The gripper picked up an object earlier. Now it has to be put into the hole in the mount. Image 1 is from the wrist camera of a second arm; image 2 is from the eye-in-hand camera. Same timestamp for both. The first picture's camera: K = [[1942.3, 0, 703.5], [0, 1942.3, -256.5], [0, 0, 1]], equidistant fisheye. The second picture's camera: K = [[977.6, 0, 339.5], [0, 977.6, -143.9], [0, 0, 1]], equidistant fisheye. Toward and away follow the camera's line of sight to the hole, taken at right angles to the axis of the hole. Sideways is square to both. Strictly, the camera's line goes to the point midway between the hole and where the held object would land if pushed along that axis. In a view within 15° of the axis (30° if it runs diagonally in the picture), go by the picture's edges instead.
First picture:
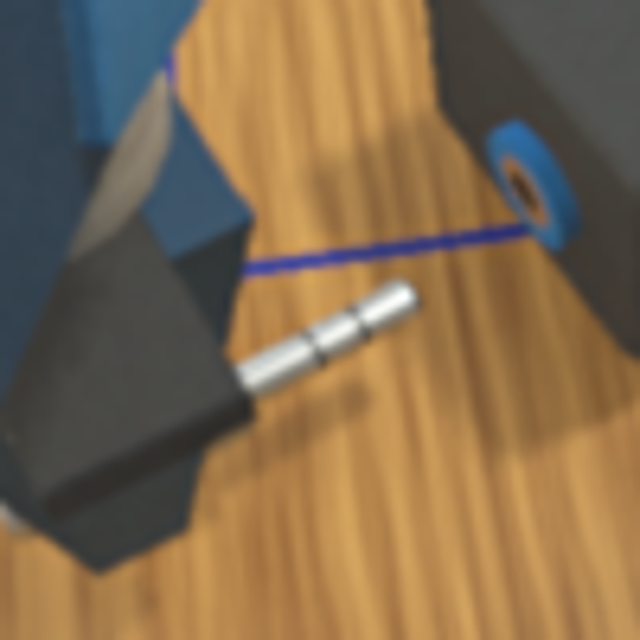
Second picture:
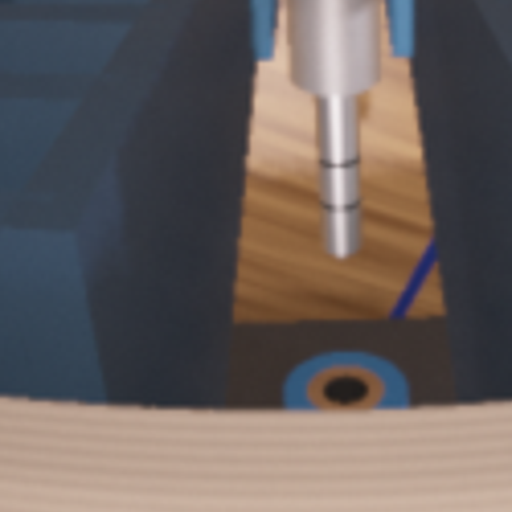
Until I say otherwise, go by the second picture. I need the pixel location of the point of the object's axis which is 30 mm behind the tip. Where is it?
(335, 75)

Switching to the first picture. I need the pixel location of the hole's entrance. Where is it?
(524, 191)

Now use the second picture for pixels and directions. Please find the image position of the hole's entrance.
(345, 390)

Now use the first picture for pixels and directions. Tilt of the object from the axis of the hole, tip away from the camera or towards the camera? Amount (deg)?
Away, 2°

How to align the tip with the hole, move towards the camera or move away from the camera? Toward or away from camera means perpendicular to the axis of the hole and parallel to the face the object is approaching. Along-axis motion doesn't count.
Towards

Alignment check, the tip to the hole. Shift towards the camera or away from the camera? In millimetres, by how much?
Towards, 10 mm

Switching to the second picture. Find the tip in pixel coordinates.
(341, 248)

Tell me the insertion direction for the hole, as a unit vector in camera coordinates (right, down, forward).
[0.02, 0.98, 0.19]

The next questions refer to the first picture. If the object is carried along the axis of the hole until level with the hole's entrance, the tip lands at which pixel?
(527, 232)

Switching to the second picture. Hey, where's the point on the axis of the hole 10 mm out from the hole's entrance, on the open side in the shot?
(344, 341)

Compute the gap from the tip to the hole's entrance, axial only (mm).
20 mm

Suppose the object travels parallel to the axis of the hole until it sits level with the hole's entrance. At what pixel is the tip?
(344, 344)

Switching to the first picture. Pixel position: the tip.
(414, 295)

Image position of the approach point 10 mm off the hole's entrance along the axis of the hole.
(465, 224)

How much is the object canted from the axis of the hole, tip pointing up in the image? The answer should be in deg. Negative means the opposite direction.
0

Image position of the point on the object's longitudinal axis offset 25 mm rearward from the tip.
(265, 376)
